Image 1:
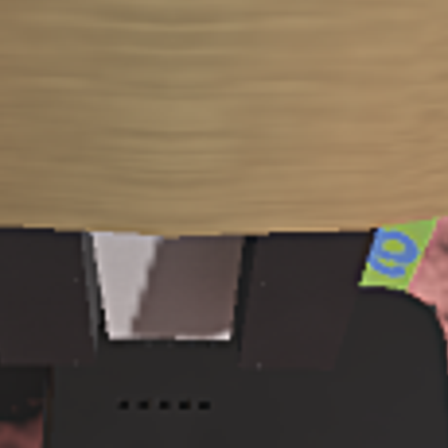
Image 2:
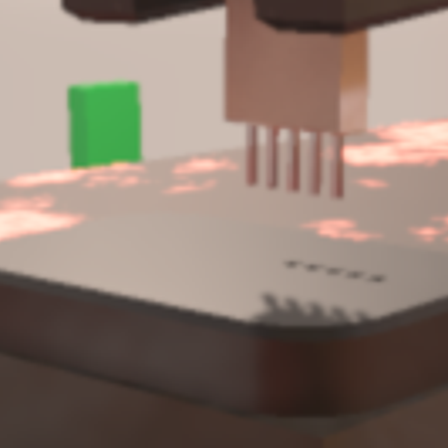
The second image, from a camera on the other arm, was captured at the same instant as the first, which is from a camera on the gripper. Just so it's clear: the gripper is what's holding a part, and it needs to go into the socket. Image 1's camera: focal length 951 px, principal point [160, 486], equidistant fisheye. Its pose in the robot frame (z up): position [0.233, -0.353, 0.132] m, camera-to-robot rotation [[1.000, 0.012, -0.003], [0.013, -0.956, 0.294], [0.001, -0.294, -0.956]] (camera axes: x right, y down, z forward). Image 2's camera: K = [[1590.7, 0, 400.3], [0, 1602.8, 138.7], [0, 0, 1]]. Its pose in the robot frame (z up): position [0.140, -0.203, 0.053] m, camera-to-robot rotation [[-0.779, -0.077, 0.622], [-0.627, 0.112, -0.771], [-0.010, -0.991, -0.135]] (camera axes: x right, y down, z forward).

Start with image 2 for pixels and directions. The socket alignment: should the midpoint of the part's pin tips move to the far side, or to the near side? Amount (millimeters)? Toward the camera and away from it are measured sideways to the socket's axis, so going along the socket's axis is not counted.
2.9 mm to the far side
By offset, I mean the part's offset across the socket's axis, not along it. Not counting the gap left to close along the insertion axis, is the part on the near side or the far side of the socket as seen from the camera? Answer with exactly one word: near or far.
near
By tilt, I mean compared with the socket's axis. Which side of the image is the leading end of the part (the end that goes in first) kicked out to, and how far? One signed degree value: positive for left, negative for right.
2°
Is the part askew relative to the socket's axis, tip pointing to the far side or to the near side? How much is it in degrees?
1 degree to the near side
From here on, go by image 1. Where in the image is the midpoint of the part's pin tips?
[170, 345]
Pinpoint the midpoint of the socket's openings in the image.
[163, 403]
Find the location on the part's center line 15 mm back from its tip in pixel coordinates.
[169, 288]
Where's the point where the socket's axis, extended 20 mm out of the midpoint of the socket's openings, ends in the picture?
[164, 333]
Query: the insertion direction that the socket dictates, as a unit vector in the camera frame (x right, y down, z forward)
[0.00, 0.29, 0.96]
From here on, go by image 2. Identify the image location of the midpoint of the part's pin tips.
[292, 191]
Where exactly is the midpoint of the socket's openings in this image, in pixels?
[333, 271]
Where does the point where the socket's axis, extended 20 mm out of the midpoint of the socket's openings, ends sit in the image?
[330, 47]
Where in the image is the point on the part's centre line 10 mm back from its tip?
[294, 76]
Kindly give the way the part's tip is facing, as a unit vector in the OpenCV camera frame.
[-0.03, 0.99, 0.11]
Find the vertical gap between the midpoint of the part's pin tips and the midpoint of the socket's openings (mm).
7.8
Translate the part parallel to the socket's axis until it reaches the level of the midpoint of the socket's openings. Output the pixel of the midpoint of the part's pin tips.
[294, 279]
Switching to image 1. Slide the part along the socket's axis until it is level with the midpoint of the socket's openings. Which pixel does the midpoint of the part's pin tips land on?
[169, 371]
